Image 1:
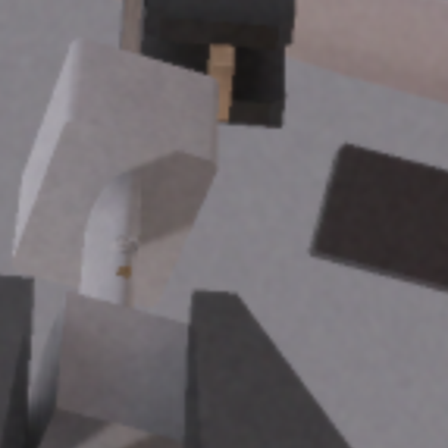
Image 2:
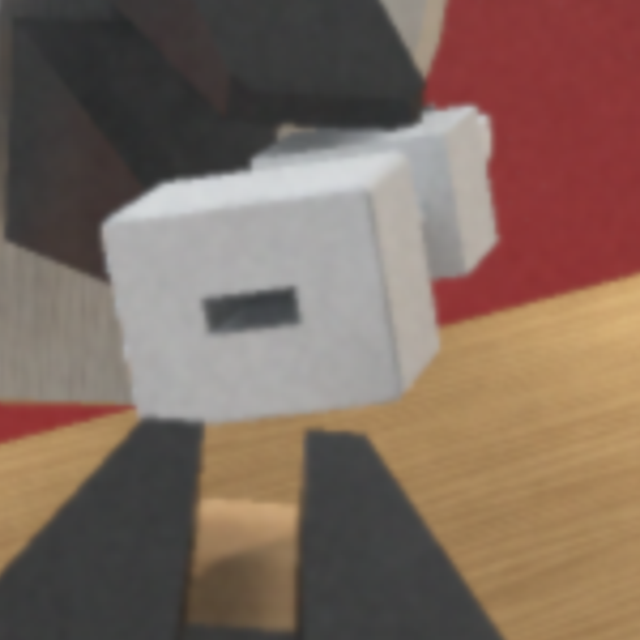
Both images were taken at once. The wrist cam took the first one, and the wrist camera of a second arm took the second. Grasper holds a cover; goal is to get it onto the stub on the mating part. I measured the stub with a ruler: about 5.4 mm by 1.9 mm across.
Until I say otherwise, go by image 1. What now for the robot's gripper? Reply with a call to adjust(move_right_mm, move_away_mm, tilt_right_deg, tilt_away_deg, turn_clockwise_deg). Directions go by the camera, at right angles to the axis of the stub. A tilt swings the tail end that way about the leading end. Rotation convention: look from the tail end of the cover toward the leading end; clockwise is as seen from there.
adjust(8.9, 0.9, -1, -13, -15)
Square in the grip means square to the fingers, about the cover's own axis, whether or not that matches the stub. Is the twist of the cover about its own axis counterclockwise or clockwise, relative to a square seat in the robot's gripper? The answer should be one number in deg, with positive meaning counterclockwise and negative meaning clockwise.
-15
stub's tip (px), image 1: (220, 93)
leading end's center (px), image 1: (118, 131)
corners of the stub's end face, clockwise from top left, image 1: (212, 64), (233, 66), (227, 121), (207, 119)
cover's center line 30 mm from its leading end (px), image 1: (101, 361)
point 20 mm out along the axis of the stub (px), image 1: (219, 184)
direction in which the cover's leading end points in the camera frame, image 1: [0.03, -0.70, 0.71]
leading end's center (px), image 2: (251, 311)
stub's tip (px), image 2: (248, 518)
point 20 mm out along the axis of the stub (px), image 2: (255, 419)
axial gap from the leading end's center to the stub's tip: 12.1 mm
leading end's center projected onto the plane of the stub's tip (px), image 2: (246, 365)
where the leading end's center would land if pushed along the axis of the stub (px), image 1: (124, 78)
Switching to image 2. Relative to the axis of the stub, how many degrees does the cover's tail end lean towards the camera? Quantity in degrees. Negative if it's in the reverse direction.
-1
